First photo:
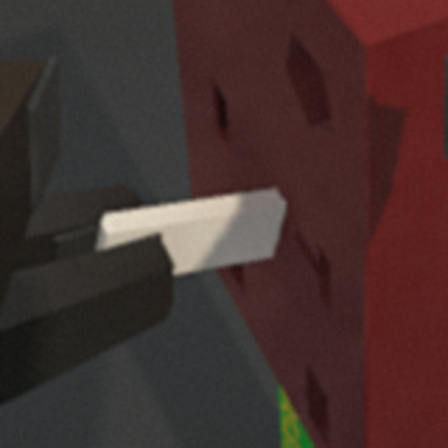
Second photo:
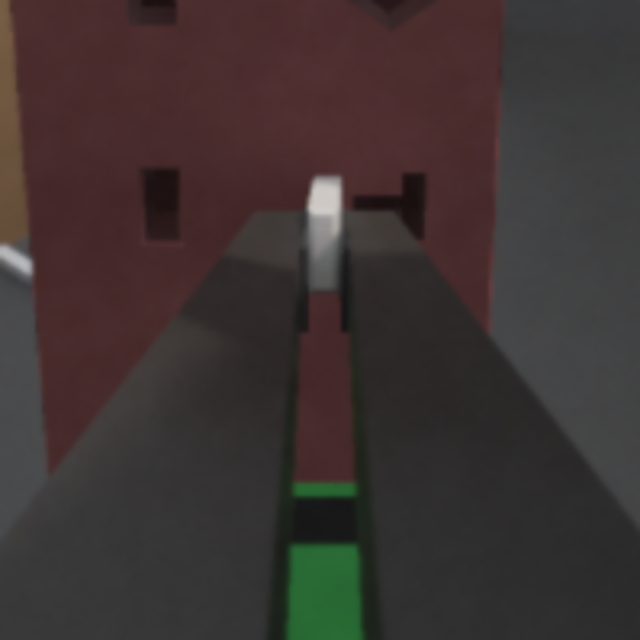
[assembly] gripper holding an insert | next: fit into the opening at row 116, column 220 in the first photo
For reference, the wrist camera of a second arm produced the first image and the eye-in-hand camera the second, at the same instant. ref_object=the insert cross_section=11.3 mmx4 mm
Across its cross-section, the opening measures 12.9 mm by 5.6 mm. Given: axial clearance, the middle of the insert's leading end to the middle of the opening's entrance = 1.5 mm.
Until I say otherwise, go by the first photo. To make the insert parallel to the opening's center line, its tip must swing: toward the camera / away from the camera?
Toward
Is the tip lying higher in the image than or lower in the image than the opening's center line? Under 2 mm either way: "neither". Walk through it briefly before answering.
Tip at (278, 222), opening at (220, 116)
Gap along the axis ≈ 1.5 mm
Pushed straight in, it lands at (285, 219)
Its miss has a component of 119.2 px down in the image
Scale that way ≈ 5.83 px/mm
Offset = 119.2 / 5.83 = 20.4 mm
Answer: Lower
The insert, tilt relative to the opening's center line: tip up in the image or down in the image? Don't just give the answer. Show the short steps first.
Tip at (278, 222)
10 mm back along its center line: (224, 231)
If it were straight, that would be at (223, 244)
The difference has a component of 12.2 px up in the image
At about 6.31 px/mm, that's 12.2 / 6.31 = 1.9 mm
Its tail end leans asin(1.9 / 10) = 11° that way, so its tip points down in the image
Answer: Down
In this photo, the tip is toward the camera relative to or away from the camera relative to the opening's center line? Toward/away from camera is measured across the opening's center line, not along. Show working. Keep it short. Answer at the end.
The first photo: tip at (278, 222), opening at (220, 116)
The second photo: tip at (327, 212), opening at (160, 207)
Let g be the gap along the axis, d the offset away from the first photo's camera, and s the offset downward in the first photo
s ≈ 20.4 mm
In the first photo it looks -3.3 mm out along the axis: 0.97 g + 0.25 d - 0.01 s = -3.3
In the second photo it looks -7.7 mm out along the axis: 0.44 g + 0.84 d + 0.33 s = -7.7
Solving: g = 1.4 mm, d = -17.9 mm
Answer: Toward
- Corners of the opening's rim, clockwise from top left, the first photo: (212, 80), (224, 99), (228, 151), (216, 131)
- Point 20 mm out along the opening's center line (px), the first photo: (118, 153)
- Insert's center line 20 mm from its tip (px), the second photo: (325, 235)
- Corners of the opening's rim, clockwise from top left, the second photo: (141, 170), (176, 170), (179, 243), (145, 243)
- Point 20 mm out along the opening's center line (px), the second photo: (139, 265)
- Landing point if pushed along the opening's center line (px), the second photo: (327, 208)
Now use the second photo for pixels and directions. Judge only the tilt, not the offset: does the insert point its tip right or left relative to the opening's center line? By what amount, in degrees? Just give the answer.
Right, 4°
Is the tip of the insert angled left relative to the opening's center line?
No
